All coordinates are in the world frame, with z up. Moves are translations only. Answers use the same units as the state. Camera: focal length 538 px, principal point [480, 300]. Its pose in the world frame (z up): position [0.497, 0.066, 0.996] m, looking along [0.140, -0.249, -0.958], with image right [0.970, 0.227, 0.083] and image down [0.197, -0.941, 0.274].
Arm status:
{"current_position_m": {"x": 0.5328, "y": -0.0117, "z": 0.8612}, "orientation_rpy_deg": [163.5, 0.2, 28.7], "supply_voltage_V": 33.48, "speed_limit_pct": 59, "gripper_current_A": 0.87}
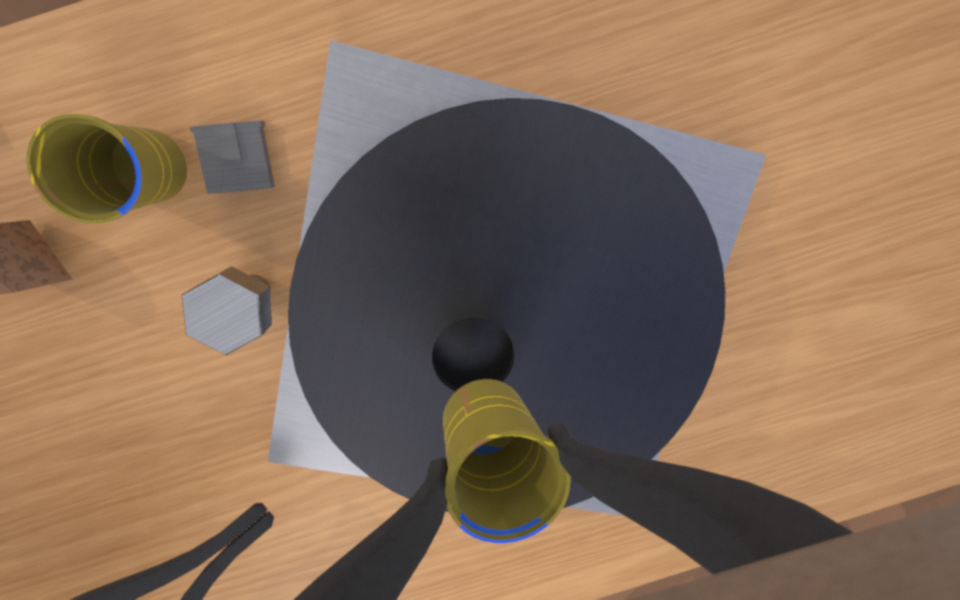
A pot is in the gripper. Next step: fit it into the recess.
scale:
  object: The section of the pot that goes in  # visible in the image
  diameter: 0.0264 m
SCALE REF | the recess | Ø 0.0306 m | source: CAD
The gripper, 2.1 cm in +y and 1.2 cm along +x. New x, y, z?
{"x": 0.5448, "y": 0.0093, "z": 0.8612}
